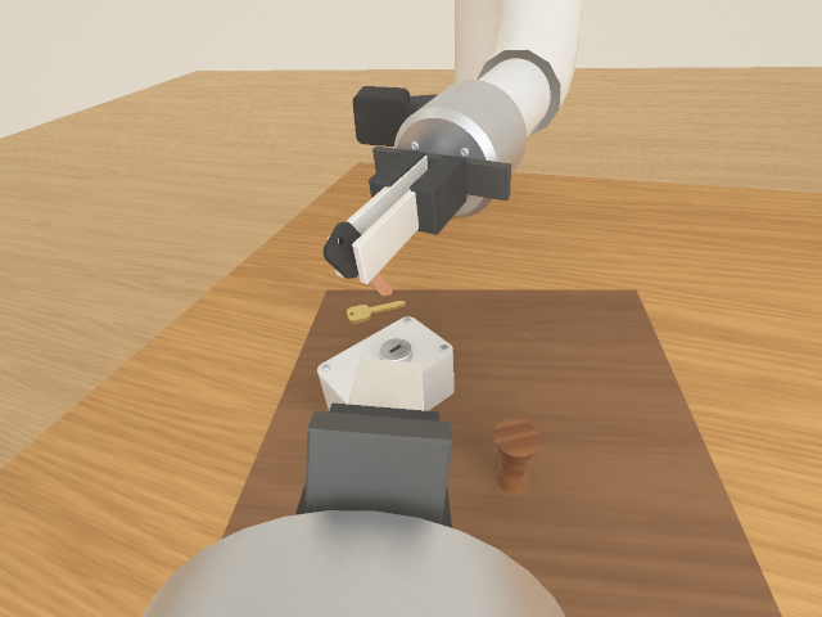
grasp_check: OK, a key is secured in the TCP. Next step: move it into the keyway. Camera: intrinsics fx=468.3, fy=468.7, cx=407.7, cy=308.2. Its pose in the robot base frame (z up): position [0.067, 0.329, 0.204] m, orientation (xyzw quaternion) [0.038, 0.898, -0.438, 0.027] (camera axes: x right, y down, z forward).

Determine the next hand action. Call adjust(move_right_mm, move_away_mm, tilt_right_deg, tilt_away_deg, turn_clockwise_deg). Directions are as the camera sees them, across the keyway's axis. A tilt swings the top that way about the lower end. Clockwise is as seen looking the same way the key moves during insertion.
adjust(-1.4, 1.9, 30, 7, 22)

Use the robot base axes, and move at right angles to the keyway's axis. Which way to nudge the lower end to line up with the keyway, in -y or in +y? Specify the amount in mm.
-y, 1.8 mm

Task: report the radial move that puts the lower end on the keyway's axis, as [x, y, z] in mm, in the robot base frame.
[1.5, -1.8, 0.0]
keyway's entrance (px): (395, 348)
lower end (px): (390, 292)
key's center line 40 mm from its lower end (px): (343, 246)
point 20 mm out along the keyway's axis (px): (392, 323)
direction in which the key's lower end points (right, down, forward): [0.56, 0.54, 0.63]
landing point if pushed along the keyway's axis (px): (398, 350)
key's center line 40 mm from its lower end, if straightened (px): (381, 226)
